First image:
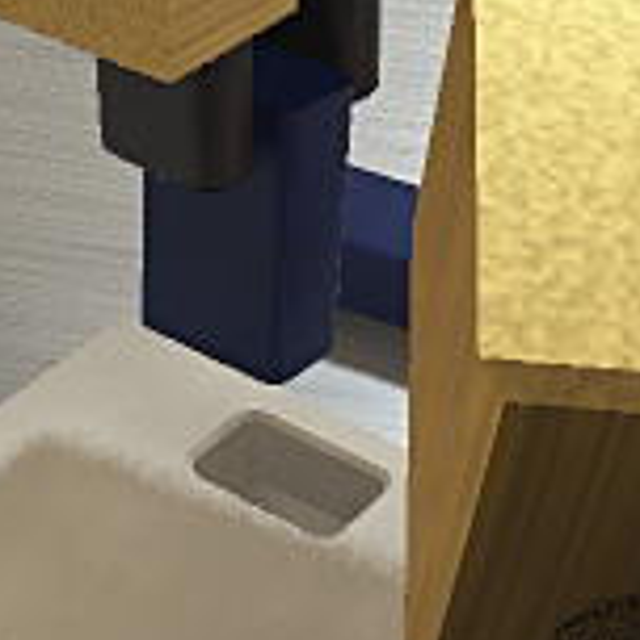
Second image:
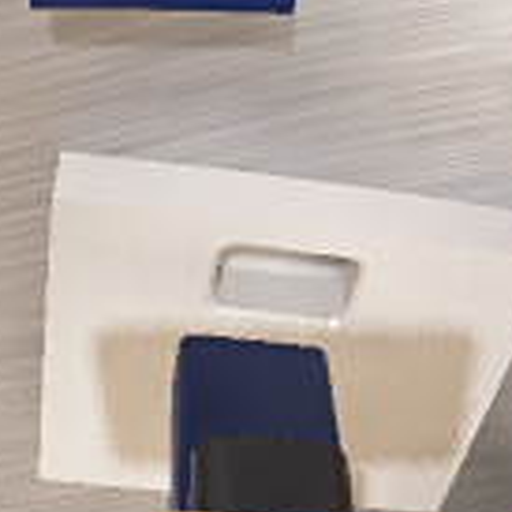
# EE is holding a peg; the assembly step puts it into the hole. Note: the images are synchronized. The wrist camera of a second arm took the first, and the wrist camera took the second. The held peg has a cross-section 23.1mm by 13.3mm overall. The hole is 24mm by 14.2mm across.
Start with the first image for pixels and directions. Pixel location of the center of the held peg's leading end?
(236, 333)
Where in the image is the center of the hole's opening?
(287, 471)
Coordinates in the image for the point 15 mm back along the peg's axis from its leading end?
(241, 230)
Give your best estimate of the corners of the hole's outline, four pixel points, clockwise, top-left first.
(183, 463), (250, 409), (393, 478), (328, 538)
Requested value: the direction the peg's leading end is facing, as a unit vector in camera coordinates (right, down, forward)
[-0.09, 0.88, 0.47]
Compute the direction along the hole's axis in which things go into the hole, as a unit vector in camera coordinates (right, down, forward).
[-0.04, 0.84, 0.54]
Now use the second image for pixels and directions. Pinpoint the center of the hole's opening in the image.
(285, 286)
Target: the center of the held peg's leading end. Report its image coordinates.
(248, 373)
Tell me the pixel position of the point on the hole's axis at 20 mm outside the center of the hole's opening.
(292, 370)
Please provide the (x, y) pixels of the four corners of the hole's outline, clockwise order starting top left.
(222, 246), (364, 263), (344, 325), (209, 309)
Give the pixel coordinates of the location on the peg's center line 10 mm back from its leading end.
(251, 416)
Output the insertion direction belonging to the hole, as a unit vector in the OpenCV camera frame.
[0.00, -0.73, 0.69]
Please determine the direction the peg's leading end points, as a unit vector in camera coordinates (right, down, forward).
[-0.01, -0.65, 0.76]
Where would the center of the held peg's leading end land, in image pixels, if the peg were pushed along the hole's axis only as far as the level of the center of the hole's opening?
(245, 287)
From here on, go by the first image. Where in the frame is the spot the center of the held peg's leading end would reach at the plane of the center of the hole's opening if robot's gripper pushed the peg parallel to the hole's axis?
(241, 456)
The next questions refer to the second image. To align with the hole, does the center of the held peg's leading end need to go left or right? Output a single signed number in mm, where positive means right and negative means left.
6.9
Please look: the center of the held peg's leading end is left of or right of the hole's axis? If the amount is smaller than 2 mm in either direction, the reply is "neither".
Left
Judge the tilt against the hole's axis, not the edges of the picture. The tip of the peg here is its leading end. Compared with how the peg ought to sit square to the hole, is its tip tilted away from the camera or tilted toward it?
Away from the camera
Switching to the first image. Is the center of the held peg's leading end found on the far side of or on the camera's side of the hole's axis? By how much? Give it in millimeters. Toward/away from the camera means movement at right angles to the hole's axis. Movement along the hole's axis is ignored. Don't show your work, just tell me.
3.3 mm to the far side
